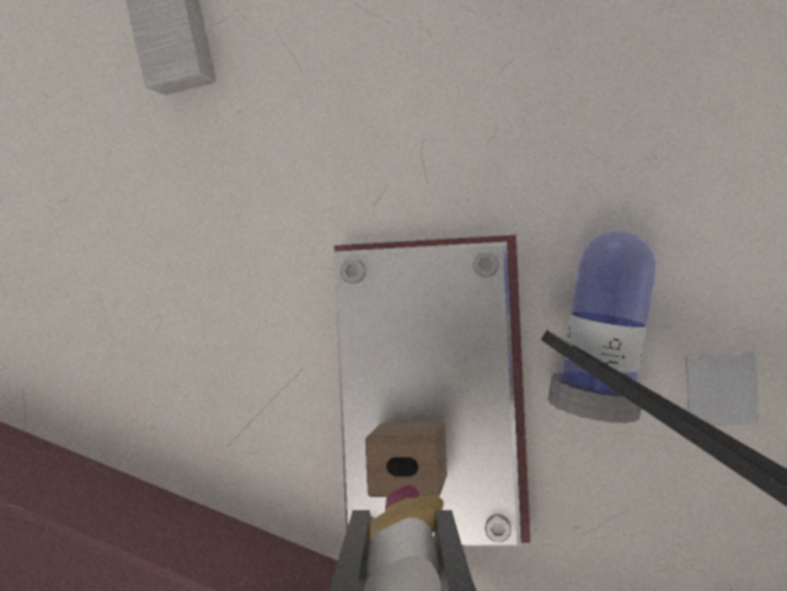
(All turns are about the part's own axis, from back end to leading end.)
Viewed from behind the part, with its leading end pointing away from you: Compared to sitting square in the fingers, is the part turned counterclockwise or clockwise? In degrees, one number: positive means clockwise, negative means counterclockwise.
-25.9
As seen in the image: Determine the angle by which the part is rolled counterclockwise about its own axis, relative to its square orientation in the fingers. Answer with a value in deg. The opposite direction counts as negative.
+25.9
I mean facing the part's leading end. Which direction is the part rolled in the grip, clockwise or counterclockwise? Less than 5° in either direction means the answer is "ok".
Clockwise
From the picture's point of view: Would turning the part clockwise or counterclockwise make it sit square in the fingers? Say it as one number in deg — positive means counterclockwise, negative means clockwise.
-25.9
